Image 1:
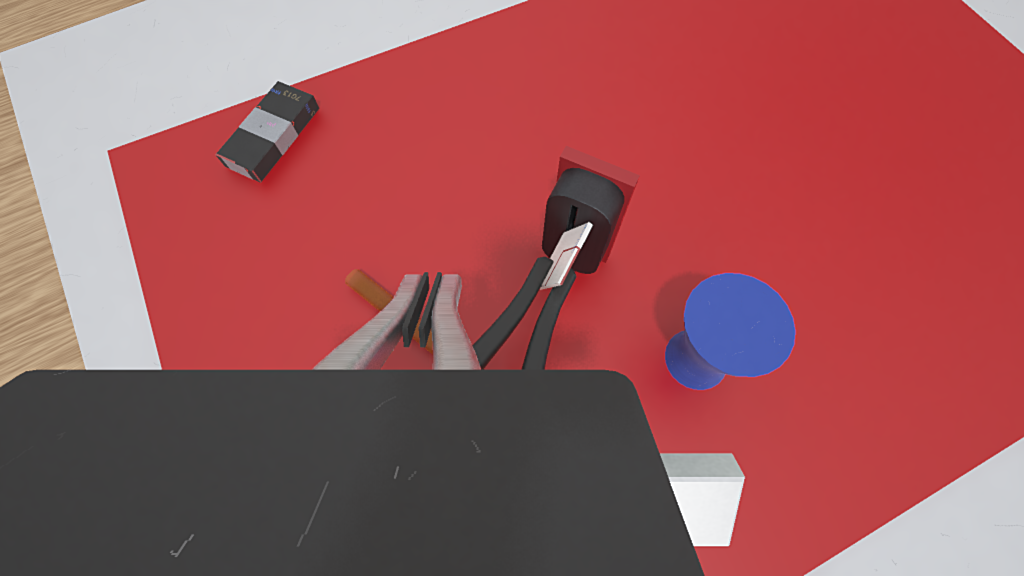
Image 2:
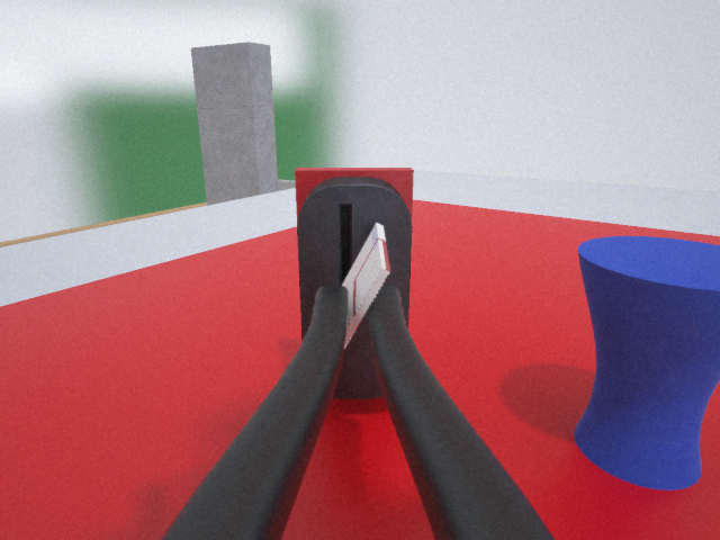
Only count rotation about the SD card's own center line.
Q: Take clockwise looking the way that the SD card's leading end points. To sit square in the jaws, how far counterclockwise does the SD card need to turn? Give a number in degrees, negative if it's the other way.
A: 27
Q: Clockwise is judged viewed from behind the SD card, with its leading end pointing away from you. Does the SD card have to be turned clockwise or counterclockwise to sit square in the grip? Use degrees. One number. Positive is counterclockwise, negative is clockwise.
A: 27
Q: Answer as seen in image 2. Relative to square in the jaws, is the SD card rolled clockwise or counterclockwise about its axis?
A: clockwise
